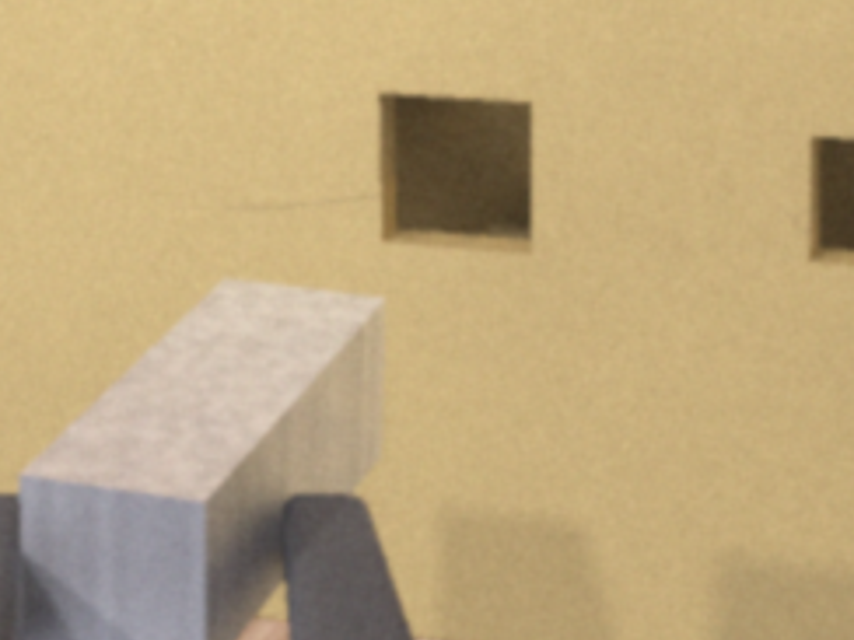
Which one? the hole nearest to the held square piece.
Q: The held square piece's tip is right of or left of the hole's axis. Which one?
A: Left

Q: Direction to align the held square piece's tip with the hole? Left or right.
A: Right

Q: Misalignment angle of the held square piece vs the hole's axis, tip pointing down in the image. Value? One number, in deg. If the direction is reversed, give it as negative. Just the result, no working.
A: -1

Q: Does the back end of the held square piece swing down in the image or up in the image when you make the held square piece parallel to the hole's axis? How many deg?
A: Up, 1°

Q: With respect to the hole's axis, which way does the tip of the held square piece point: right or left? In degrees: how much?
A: Left, 2°

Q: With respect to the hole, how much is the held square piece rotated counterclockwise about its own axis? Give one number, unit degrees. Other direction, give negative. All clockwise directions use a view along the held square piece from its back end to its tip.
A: -3

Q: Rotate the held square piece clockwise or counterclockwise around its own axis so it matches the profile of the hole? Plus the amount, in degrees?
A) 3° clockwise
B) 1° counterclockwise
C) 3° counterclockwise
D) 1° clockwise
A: C

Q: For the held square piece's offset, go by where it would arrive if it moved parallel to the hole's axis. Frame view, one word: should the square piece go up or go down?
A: up

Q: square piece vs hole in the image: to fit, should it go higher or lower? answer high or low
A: high

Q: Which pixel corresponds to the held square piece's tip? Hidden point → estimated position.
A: (303, 366)

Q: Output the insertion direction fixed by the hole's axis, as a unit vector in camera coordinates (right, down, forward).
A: [0.38, -0.27, 0.89]

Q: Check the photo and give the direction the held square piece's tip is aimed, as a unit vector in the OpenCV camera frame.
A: [0.35, -0.28, 0.89]

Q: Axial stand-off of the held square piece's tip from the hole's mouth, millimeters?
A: 23.5 mm

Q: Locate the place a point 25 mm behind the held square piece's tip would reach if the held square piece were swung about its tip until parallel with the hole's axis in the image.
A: (131, 533)

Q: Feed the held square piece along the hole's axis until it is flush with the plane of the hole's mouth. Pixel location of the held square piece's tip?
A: (430, 244)

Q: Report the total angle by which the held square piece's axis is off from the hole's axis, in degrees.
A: 2°

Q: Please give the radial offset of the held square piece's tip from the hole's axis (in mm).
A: 5.1 mm
